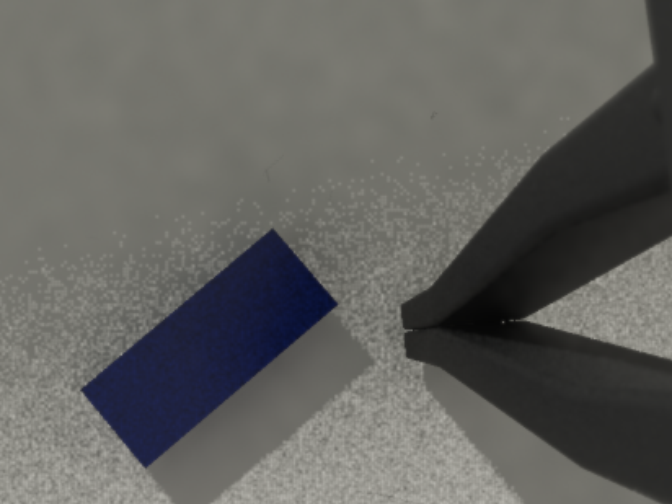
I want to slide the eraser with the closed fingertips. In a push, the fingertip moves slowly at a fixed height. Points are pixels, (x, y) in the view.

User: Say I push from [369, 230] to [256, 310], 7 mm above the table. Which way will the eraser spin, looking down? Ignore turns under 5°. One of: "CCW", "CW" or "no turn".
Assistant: no turn
